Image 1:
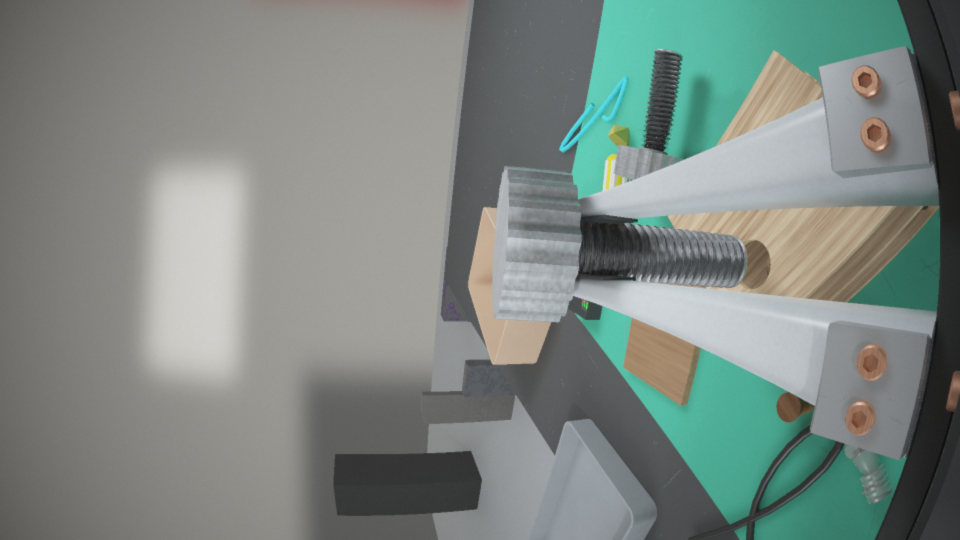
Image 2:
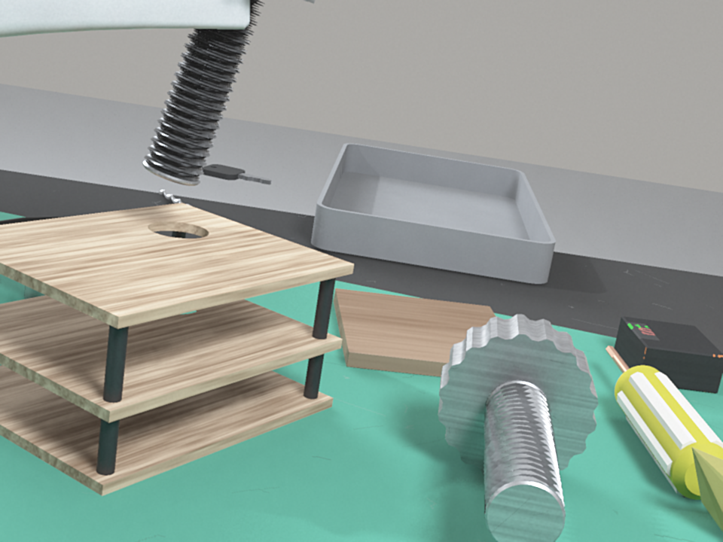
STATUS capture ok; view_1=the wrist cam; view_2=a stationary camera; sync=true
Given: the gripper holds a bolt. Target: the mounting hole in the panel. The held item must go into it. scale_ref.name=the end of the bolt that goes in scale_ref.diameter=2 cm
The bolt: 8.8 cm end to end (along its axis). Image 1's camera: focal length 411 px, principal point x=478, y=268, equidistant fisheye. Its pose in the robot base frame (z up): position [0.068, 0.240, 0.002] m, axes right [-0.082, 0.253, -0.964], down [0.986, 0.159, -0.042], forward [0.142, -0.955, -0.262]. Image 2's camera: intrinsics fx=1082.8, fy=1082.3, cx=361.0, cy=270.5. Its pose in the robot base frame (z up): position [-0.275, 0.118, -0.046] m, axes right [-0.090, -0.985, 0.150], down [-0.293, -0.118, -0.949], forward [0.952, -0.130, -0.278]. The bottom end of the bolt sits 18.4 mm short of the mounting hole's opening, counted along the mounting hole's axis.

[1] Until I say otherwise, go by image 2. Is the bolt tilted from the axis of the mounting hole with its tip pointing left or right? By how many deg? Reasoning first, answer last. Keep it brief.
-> Tip at x=170, y=174
30 mm back along its center line: x=201, y=88
If it were straight, that would be at x=180, y=83
The difference has a component of 21.8 px right
At about 3.17 px/mm, that's 21.8 / 3.17 = 6.9 mm
Its tail end leans asin(6.9 / 30) = 13° that way, so its tip points left
So: 13 deg left
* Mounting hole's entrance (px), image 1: x=751, y=264
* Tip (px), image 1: x=732, y=262
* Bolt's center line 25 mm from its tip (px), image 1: x=677, y=256
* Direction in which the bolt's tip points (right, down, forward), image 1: [1.00, 0.07, 0.04]
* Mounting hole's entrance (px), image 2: x=178, y=229
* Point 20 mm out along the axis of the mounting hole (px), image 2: x=184, y=171
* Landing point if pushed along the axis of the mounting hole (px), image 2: x=165, y=228
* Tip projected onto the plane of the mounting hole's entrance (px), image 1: x=759, y=264
